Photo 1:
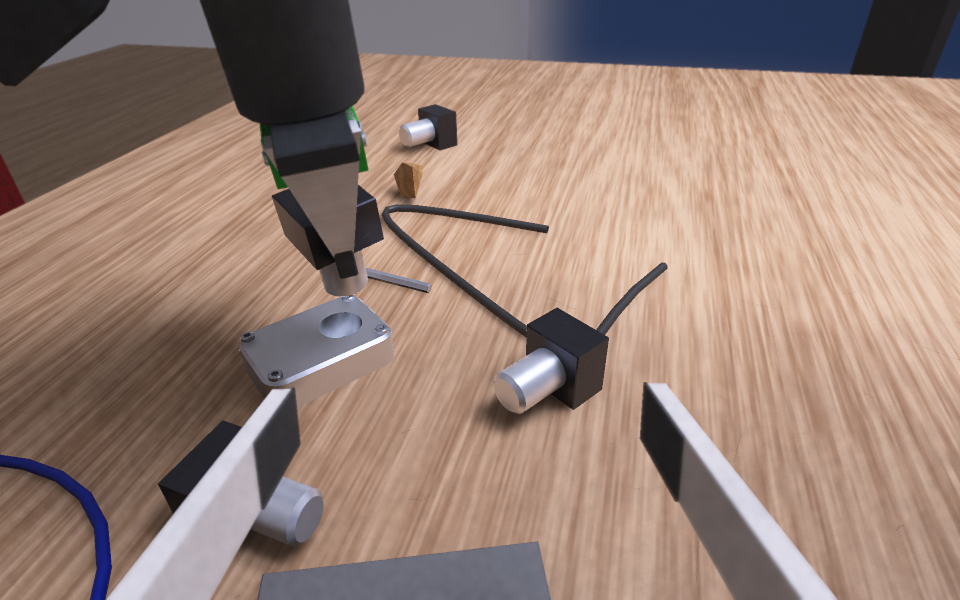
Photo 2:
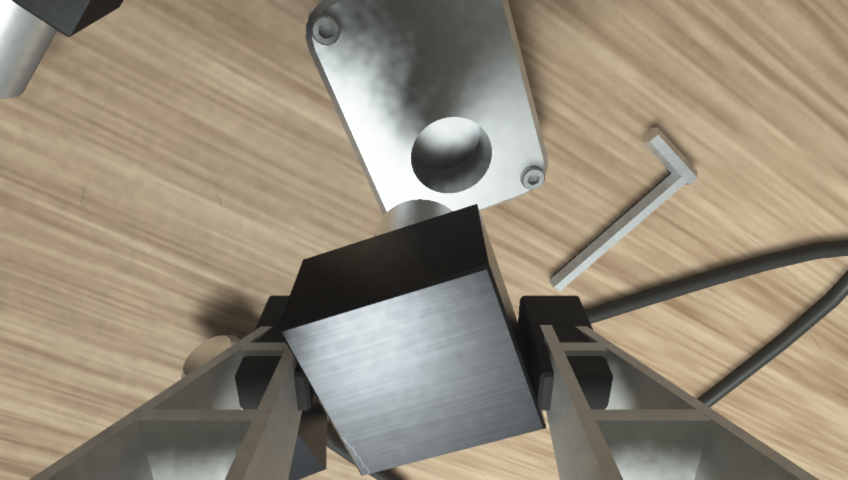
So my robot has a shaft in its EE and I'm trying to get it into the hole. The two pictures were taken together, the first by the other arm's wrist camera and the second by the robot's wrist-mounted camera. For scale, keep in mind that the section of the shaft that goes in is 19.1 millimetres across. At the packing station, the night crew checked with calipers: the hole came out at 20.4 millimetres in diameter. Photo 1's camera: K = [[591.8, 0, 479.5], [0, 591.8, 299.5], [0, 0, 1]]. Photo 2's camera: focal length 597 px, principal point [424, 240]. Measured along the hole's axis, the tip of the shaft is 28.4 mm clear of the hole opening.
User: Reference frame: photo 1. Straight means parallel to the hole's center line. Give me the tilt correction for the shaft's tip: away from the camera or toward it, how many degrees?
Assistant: Toward the camera, 7°

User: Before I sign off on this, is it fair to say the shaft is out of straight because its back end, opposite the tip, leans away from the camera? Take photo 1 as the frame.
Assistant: No

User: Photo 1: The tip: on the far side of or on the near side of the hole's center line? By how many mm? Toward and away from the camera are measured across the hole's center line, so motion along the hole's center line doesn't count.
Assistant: Near side, 11 mm

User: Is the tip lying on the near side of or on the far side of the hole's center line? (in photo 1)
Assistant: Near side

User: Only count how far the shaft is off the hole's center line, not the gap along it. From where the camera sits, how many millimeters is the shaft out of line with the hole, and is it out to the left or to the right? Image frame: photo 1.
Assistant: 6 mm, to the right

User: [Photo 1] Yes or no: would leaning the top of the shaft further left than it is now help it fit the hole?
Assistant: no
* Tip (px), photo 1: [346, 285]
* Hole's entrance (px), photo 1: [340, 324]
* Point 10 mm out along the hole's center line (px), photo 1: [337, 307]
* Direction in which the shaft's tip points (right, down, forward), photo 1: [0.05, 0.73, 0.68]
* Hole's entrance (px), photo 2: [451, 156]
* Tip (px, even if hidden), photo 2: [420, 237]
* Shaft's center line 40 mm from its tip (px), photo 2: [418, 357]
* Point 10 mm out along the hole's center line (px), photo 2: [458, 173]
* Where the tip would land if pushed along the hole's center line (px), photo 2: [406, 179]
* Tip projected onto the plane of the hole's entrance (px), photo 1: [355, 336]

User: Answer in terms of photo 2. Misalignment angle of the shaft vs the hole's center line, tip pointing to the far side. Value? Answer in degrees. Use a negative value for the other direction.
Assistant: 6

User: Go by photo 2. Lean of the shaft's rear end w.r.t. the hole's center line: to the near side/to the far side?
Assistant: Near side

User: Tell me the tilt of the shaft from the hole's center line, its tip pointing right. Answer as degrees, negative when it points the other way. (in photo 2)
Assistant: 6
